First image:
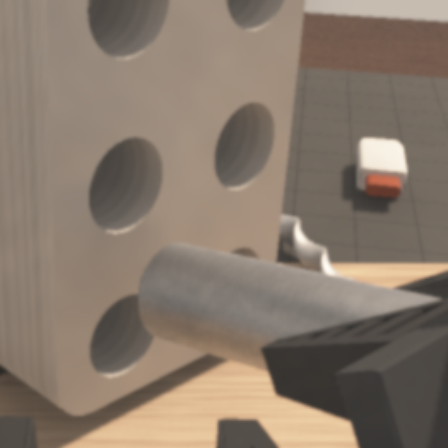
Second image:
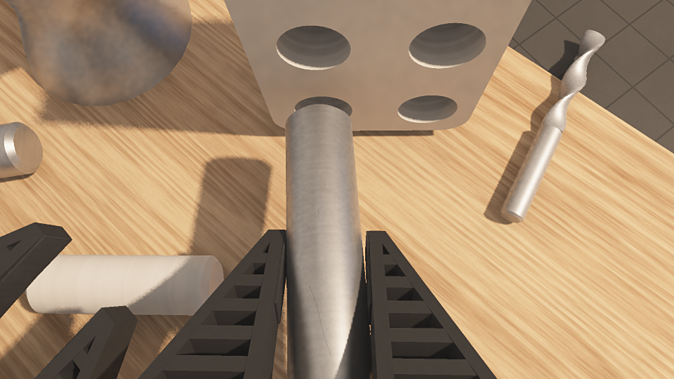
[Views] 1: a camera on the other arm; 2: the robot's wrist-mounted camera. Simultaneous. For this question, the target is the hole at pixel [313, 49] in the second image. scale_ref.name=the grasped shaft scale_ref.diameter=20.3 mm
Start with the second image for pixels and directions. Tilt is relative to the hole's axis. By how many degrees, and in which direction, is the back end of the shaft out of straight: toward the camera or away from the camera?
10.0°, toward the camera
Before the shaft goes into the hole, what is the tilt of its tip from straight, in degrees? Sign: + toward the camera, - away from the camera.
-10.0°
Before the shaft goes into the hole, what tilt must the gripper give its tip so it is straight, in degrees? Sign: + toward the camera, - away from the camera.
+10.0°
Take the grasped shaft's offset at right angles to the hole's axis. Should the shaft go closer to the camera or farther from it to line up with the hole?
Closer
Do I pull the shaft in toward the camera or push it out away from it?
Pull it in toward the camera, 19.0 mm.
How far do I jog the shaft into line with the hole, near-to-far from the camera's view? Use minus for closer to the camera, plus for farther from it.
-19.0 mm
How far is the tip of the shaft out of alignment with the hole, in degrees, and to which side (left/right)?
3.5 degrees, left
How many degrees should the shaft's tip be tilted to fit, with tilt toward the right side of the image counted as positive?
3.5°
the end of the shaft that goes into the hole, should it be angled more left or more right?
right
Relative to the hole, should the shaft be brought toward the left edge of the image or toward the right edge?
It should be brought toward the left edge.
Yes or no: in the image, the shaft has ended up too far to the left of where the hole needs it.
No
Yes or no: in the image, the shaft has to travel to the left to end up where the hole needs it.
Yes
